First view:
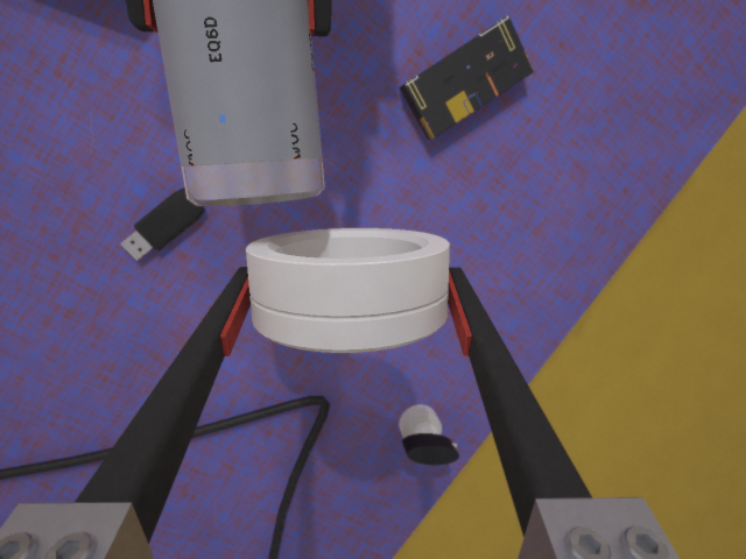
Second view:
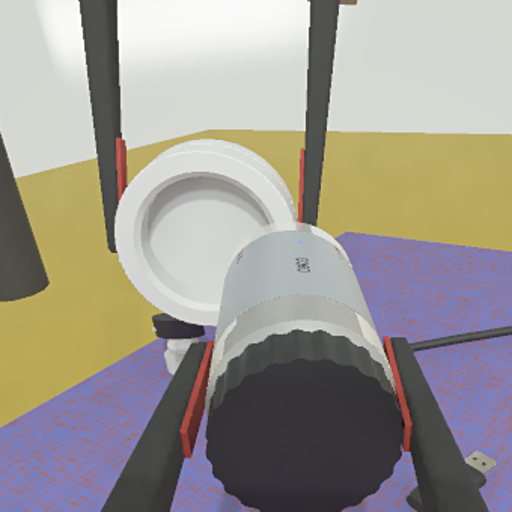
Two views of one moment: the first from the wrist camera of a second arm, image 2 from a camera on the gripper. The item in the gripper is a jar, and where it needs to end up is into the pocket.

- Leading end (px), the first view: (258, 198)
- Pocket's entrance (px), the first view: (349, 242)
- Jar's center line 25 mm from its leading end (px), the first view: (248, 114)
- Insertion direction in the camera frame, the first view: [0.01, 0.97, 0.25]
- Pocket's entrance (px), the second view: (207, 245)
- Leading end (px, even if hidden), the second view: (289, 282)
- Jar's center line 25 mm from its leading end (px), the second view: (292, 314)
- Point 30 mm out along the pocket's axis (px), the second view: (193, 278)
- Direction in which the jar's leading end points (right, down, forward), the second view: [-0.10, -0.49, 0.87]
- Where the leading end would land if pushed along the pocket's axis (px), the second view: (290, 268)
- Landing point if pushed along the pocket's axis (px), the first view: (262, 239)
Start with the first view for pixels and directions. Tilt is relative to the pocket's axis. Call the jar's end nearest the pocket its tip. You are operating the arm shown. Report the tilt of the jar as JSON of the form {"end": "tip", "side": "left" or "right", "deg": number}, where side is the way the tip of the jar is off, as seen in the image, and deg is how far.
{"end": "tip", "side": "right", "deg": 3}
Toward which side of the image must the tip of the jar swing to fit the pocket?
Left
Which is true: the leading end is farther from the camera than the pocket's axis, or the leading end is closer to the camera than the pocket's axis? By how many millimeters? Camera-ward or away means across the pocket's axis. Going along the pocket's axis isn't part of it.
10.8 mm farther
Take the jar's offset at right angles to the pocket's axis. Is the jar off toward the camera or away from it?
away
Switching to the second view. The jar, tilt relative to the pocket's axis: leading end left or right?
Left
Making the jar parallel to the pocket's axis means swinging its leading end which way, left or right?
Right
